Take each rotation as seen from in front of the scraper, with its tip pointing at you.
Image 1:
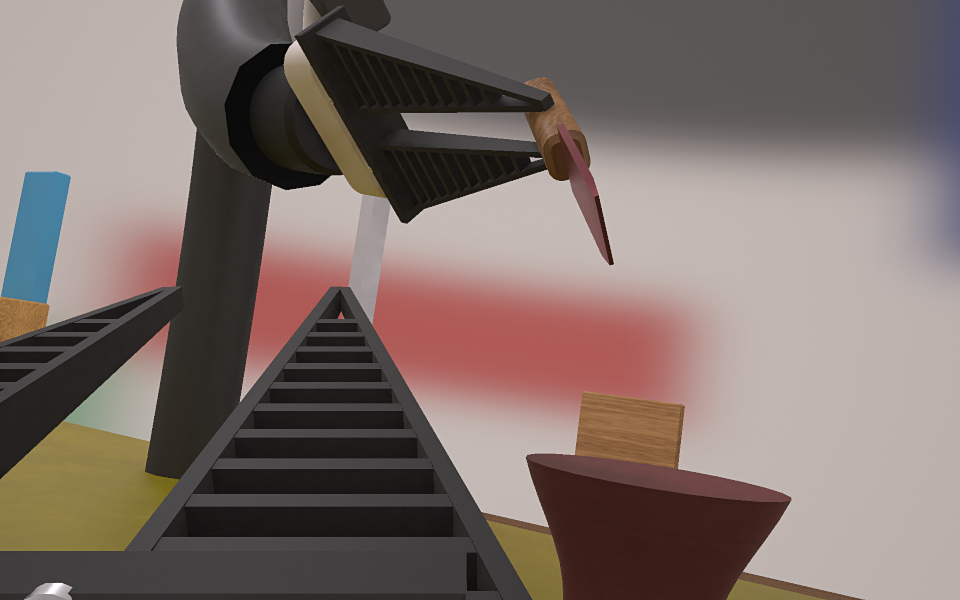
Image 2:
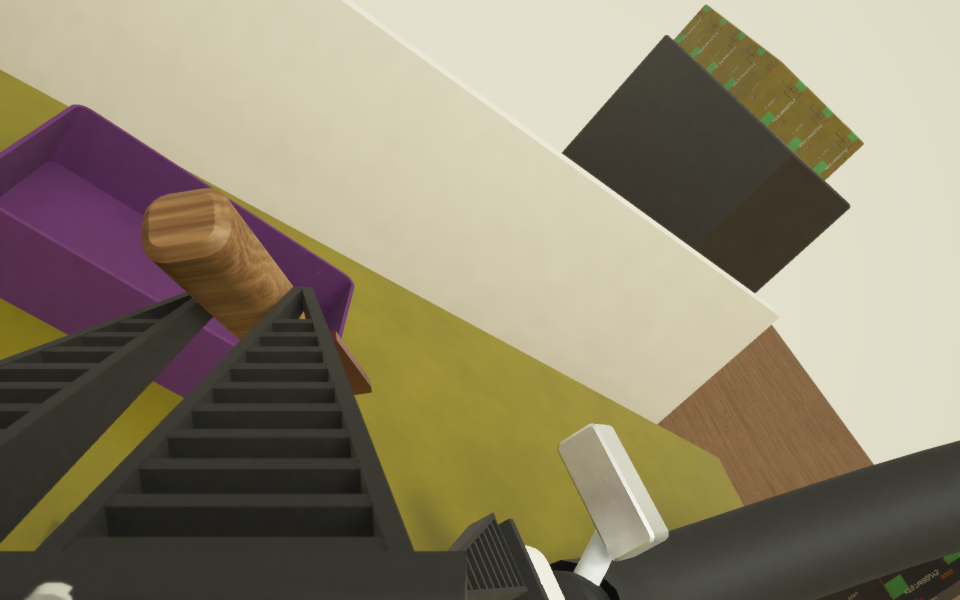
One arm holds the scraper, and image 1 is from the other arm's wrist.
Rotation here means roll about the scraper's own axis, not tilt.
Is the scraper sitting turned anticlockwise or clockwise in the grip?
clockwise
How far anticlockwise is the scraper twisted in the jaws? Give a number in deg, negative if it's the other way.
-8
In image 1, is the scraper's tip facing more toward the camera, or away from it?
toward
